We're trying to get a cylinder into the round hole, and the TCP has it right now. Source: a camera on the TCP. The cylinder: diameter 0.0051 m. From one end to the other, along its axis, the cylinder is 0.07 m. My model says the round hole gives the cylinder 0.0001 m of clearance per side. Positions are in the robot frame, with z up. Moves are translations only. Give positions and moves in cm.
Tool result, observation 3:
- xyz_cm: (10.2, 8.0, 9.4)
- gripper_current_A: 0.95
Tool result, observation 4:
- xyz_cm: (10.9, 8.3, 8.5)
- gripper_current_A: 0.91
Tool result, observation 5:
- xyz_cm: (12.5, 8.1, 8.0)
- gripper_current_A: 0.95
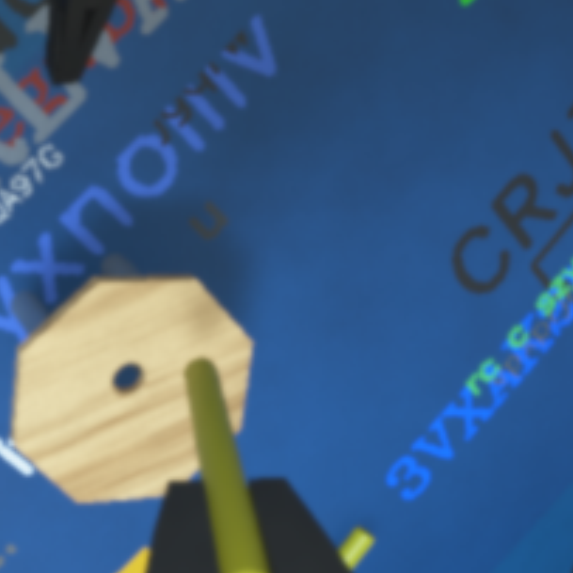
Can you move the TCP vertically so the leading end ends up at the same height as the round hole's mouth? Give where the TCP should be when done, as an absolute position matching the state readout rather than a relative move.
(12.5, 8.1, 6.7)

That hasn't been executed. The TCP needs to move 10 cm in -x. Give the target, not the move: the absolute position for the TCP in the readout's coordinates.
(2.5, 8.1, 8.0)

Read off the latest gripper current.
0.95 A

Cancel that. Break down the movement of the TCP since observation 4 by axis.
(1.6, -0.2, -0.5)
